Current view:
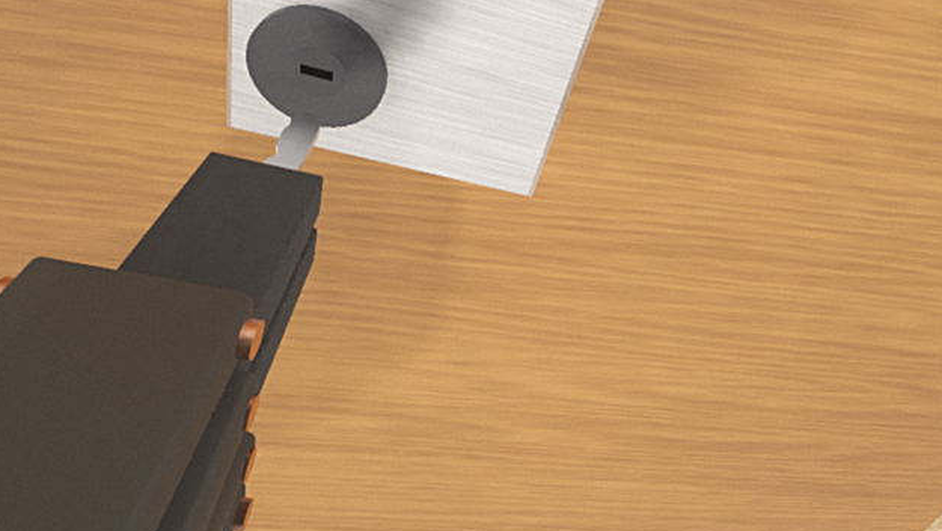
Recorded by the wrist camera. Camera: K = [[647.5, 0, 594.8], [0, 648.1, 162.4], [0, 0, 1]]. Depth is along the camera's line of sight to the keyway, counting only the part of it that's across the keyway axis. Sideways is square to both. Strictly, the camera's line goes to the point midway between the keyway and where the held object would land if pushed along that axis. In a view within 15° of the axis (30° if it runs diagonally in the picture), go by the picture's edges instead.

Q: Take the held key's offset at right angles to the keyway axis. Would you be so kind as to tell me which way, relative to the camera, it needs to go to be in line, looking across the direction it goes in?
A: Toward the camera

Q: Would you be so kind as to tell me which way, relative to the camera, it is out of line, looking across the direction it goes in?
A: Away from the camera

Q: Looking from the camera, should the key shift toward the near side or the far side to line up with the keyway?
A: Near side

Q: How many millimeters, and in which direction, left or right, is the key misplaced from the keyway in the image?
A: 3.2 mm, right

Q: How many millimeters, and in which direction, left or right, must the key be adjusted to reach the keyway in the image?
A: 3.2 mm, left
